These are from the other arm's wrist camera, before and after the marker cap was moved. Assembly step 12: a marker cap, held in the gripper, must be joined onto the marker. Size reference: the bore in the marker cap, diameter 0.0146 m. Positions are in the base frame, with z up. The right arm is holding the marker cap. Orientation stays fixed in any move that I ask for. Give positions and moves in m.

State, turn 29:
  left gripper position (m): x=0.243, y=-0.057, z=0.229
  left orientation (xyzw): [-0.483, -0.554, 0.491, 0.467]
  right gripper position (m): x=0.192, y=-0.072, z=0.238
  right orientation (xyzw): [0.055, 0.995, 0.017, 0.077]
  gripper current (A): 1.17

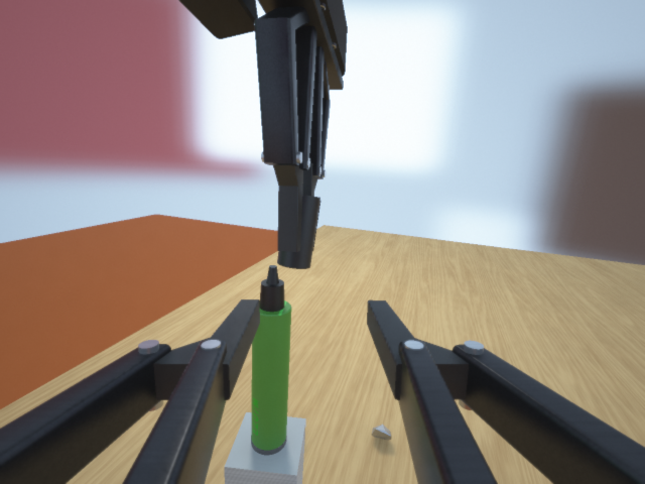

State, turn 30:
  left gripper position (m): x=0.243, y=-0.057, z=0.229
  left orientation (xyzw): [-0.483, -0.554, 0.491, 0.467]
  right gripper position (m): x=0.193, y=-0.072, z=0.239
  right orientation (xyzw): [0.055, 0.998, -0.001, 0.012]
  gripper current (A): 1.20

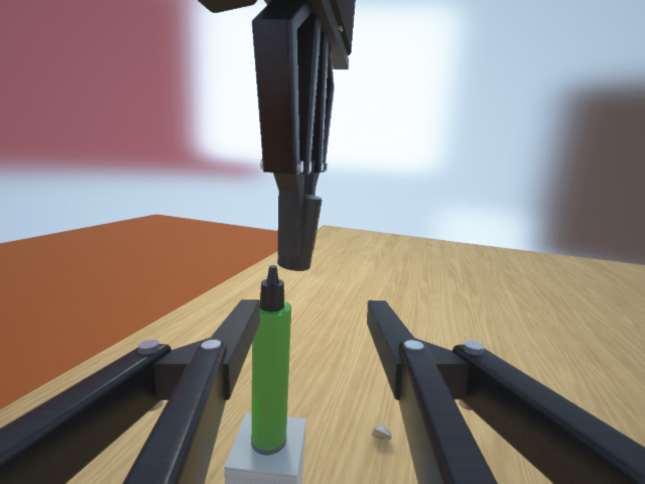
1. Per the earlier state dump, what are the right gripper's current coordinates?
x=0.193, y=-0.072, z=0.239
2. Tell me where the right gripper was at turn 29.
x=0.192, y=-0.072, z=0.238
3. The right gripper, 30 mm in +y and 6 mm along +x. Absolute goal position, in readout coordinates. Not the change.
x=0.199, y=-0.042, z=0.239
